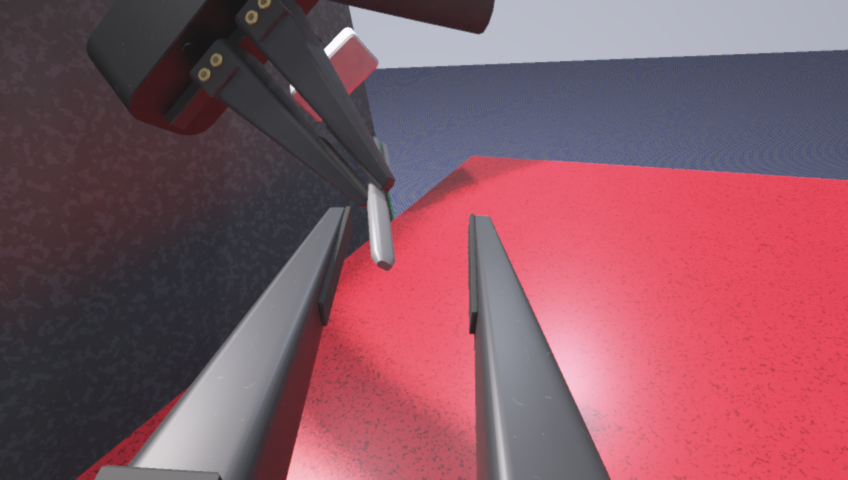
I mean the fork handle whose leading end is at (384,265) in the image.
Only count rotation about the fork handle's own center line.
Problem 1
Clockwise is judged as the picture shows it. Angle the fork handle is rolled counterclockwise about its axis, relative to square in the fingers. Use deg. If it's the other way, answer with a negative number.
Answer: +10
